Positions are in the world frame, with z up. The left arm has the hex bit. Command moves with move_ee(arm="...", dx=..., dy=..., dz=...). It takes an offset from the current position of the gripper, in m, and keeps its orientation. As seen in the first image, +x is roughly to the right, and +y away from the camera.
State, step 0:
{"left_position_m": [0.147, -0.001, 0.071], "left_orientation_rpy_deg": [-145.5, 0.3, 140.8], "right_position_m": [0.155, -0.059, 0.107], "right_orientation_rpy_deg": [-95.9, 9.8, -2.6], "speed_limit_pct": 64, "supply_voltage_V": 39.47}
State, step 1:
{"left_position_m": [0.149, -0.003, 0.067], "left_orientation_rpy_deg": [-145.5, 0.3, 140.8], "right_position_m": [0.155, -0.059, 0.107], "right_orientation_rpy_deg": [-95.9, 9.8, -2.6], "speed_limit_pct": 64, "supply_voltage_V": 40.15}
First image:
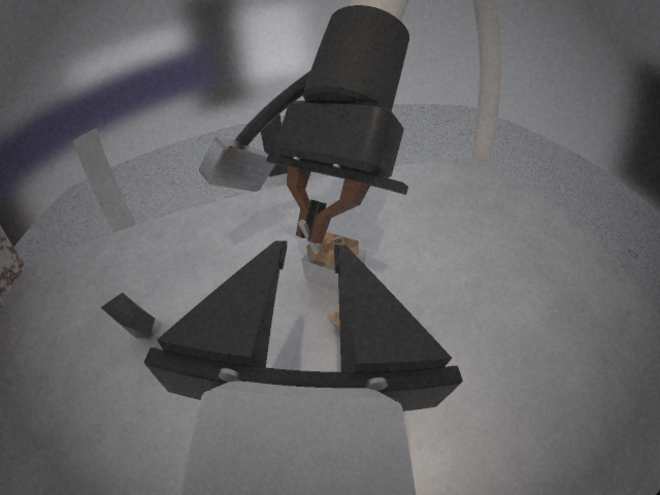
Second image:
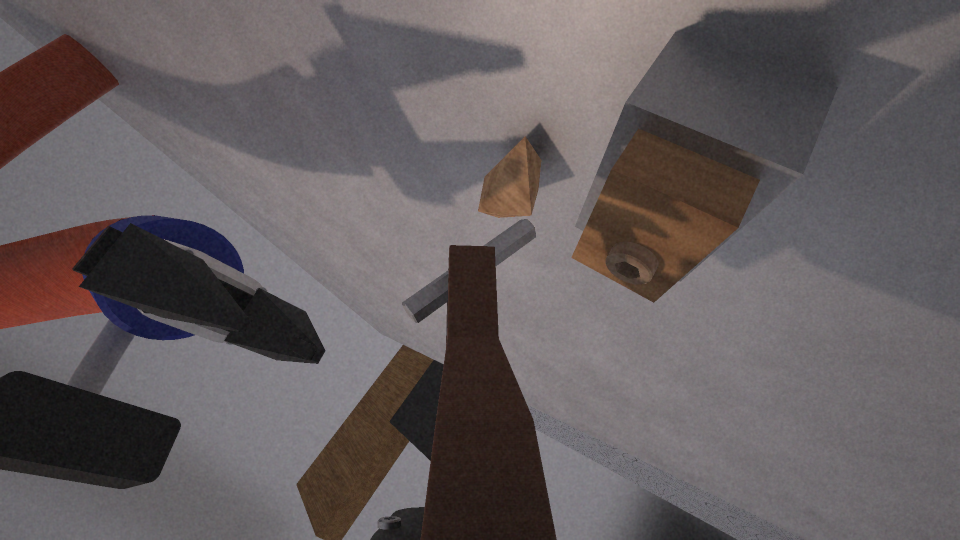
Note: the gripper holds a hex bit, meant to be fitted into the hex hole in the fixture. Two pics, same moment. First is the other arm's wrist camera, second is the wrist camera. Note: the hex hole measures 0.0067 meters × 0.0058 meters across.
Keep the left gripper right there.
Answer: move_ee(arm="left", dx=0.000, dy=0.000, dz=0.000)
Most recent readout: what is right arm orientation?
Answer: [-95.9, 9.8, -2.6]
